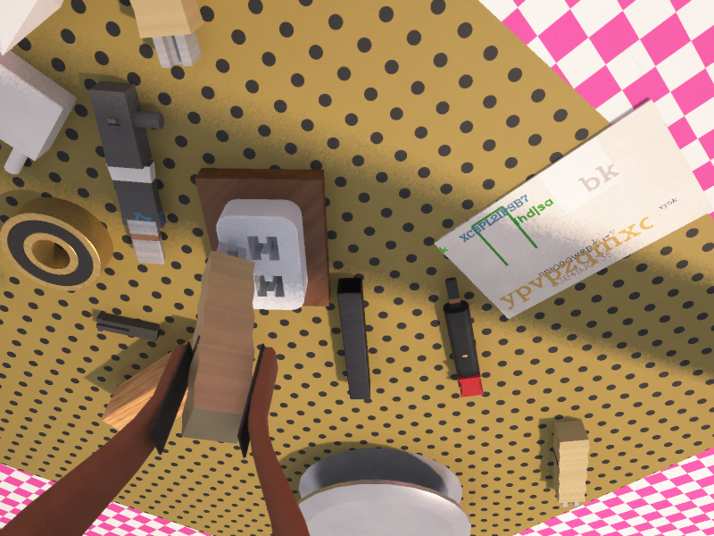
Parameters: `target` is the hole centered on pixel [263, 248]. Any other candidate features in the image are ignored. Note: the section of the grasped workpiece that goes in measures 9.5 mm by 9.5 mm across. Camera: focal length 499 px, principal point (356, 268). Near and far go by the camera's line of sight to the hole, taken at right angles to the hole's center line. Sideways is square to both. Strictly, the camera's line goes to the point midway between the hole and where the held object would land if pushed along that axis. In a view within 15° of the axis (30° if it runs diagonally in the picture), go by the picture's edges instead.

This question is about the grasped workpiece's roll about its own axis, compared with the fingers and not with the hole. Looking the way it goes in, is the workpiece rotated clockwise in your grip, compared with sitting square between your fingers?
Yes
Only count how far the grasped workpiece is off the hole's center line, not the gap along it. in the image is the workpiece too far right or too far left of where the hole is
too far left
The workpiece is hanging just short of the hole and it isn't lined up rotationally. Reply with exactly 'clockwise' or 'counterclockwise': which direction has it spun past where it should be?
clockwise
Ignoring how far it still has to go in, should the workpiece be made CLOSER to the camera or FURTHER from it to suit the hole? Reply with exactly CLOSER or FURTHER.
CLOSER
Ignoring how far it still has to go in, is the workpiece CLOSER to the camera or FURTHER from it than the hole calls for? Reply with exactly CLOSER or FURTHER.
FURTHER
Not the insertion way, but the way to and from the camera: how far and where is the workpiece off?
7 mm too far from the camera
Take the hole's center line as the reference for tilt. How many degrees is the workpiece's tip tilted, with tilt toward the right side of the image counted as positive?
-10°
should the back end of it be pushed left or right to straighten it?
left
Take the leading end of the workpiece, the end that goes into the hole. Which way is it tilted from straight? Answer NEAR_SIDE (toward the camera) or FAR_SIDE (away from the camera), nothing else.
FAR_SIDE
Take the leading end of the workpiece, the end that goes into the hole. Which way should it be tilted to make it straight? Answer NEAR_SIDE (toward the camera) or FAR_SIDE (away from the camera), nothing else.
NEAR_SIDE
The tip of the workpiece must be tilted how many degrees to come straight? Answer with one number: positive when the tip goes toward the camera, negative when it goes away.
+5°
